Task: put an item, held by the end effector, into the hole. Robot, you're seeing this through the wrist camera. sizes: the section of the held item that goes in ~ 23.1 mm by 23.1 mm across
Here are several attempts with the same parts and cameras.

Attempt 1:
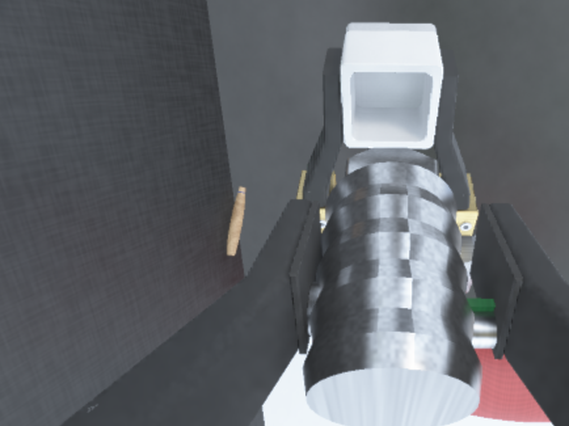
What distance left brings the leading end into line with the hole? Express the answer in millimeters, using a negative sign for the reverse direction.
0
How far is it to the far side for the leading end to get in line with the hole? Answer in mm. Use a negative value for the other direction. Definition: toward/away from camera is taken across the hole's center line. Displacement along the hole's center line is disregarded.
0
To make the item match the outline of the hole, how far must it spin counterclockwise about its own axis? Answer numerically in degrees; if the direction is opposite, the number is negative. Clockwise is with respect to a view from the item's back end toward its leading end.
0
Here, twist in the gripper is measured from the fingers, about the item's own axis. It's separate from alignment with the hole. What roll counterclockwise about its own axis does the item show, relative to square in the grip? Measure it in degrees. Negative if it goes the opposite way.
0
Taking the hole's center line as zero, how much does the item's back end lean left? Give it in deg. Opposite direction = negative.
0
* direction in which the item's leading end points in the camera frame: [0.03, -0.75, 0.66]

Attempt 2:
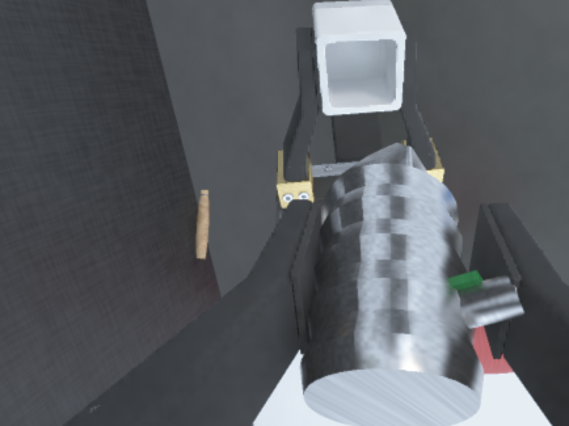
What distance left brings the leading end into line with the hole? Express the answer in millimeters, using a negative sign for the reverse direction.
2
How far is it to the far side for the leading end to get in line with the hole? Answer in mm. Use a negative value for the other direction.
1
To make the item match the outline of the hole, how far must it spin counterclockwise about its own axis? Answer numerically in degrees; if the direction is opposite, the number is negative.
-31
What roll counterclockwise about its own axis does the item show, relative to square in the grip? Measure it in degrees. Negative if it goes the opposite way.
31
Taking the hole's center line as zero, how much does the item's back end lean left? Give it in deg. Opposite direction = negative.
9
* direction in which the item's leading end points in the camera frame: [0.03, -0.75, 0.66]

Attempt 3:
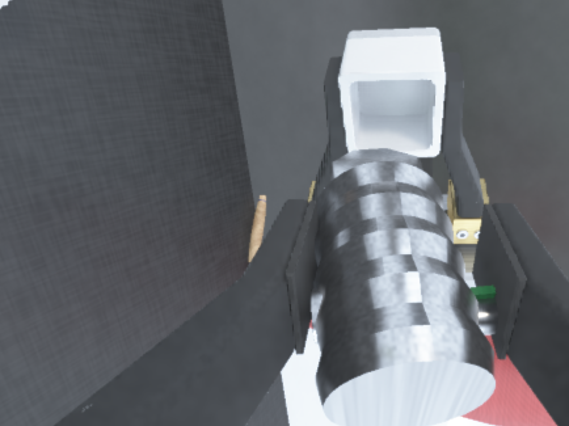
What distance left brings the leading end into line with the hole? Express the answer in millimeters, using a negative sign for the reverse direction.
-6
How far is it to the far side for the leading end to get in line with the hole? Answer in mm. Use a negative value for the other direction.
-1
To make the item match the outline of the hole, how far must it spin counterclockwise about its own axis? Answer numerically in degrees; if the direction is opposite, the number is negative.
4
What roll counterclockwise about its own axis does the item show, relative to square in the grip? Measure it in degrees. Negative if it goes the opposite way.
0
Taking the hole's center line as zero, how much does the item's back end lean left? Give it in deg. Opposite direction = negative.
-9
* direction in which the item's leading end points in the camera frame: [-0.11, -0.74, 0.67]

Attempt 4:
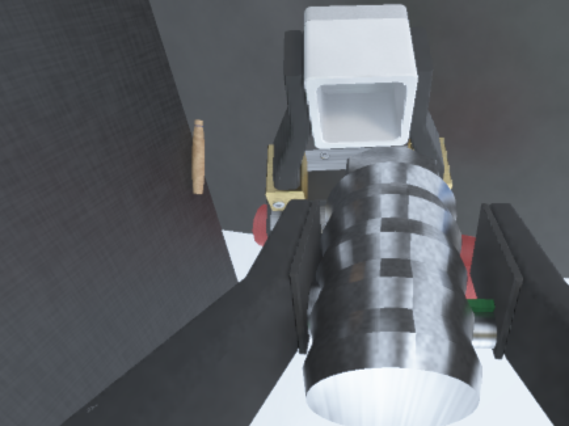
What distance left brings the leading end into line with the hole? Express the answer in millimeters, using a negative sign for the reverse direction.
7
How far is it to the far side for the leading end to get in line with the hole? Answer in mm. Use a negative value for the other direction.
1
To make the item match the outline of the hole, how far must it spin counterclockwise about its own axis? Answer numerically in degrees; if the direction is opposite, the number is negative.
0
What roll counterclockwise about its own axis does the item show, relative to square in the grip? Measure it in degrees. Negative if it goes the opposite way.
-1
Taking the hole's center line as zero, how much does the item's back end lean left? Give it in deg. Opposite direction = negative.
4
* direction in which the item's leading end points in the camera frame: [0.03, -0.75, 0.66]

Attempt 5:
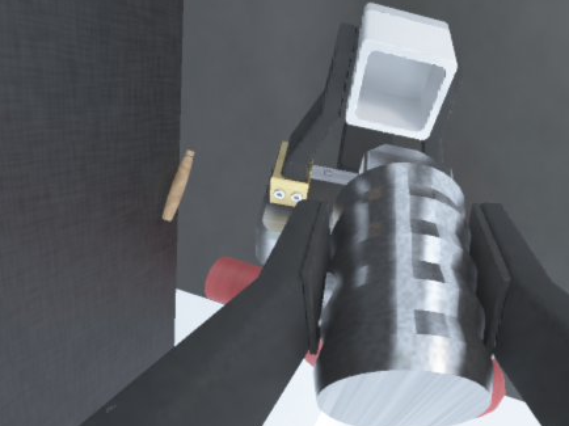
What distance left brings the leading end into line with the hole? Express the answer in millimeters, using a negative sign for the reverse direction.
-1
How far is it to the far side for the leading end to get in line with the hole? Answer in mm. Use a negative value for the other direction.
-1
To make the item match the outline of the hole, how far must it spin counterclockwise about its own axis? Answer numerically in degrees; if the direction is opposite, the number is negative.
0
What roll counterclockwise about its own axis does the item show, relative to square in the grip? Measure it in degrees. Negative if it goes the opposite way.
-13
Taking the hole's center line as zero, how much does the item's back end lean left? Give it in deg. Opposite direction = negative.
0
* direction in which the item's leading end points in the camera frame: [0.03, -0.76, 0.65]

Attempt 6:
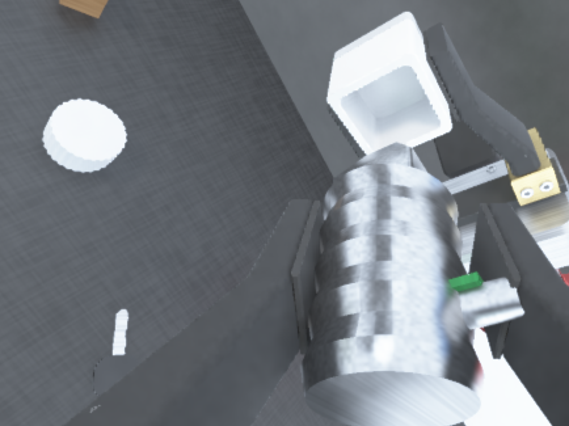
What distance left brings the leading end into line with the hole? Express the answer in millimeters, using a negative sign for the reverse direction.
-1
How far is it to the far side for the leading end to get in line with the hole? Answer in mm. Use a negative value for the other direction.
1
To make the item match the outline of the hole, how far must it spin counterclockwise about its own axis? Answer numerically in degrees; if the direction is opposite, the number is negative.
0
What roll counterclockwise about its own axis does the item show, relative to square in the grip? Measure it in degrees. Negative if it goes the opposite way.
30
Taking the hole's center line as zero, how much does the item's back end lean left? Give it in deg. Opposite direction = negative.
0
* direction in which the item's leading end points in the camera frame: [0.02, -0.76, 0.65]

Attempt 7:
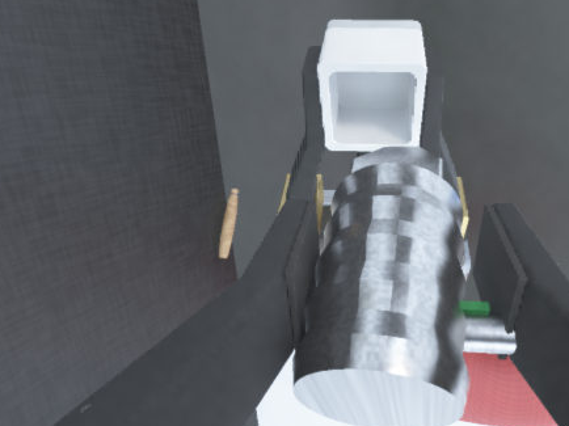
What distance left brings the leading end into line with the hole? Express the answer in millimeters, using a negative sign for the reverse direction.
9
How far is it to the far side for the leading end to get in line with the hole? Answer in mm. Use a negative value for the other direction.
-3
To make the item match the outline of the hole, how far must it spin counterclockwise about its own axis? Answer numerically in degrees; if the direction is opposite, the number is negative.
-6
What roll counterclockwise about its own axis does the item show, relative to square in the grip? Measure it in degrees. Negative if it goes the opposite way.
6
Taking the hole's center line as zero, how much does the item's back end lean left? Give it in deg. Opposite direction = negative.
5
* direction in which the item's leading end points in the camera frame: [0.11, -0.76, 0.64]
